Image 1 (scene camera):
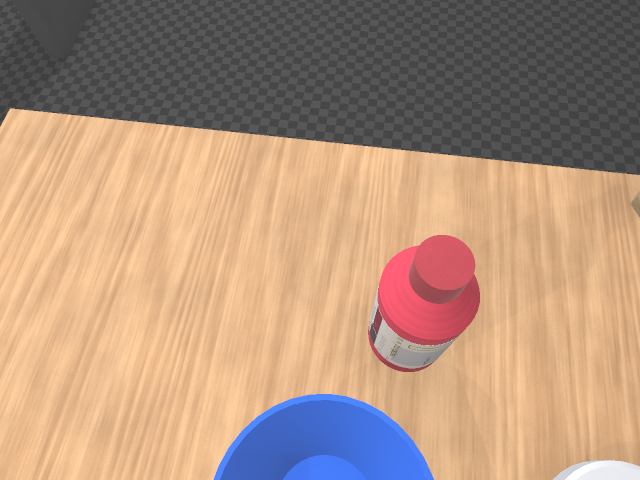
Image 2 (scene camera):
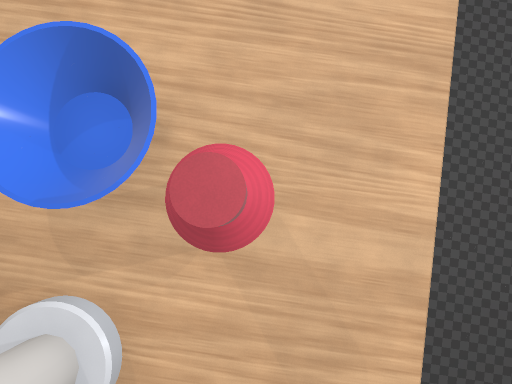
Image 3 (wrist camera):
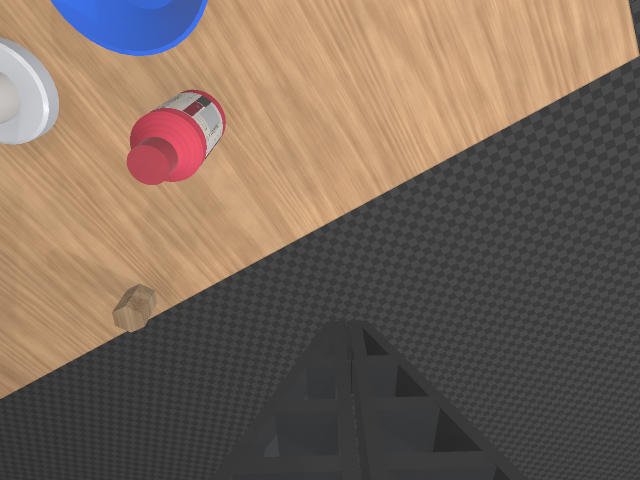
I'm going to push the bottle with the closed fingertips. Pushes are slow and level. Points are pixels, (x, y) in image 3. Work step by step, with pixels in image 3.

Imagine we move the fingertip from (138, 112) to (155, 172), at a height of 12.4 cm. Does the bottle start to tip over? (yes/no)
Center of mass: (180, 135)
The push is 12.4 cm up, and the edge of the base is 2.7 cm past the center of mass.
Tipping takes table friction over about 0.2, and most tables have more.
Answer: yes
